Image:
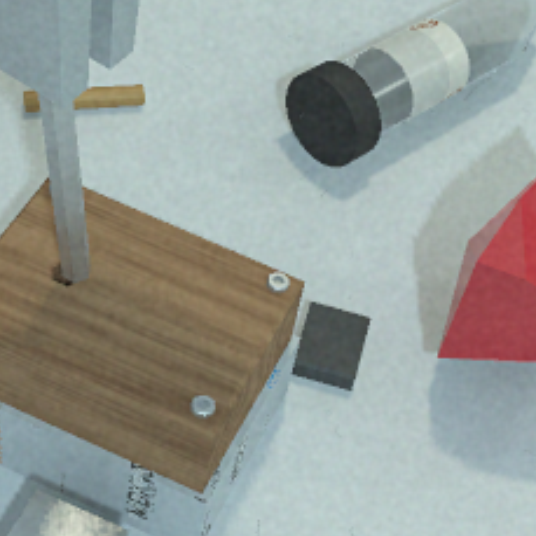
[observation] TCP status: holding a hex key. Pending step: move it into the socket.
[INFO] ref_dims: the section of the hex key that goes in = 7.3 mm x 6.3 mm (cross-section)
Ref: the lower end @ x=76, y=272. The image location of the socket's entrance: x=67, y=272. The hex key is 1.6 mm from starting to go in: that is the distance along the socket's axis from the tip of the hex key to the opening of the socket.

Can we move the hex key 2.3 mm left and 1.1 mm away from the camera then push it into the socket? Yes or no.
No. Swing the hex key's rear end 6.7° right and 2.4° away from the camera, pivoting on its lower end. Roll it 10.6° counterclockwise, as seen from its rear end. Then make that move, and push it straight in.
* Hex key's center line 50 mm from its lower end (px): x=59, y=128
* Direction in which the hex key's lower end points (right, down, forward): [-0.03, 0.61, 0.79]
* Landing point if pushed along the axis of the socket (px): x=76, y=276
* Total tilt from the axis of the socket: 7.1°
